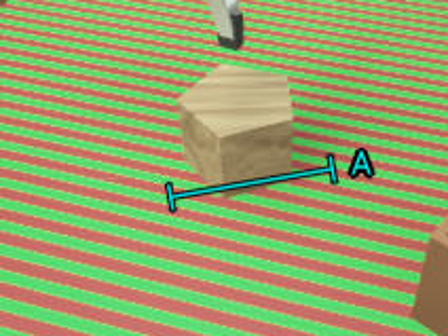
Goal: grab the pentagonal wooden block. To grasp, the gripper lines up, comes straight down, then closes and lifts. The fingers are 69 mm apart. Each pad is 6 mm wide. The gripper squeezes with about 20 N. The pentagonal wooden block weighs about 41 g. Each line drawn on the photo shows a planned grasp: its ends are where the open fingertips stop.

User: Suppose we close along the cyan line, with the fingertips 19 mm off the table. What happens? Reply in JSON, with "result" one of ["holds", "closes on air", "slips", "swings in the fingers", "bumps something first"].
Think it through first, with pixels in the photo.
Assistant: Open fingertips: (170, 197) and (332, 169)
Way in: clear.
Between the pads: nothing. They close 8 mm to the side of it.
Answer: {"result": "closes on air"}
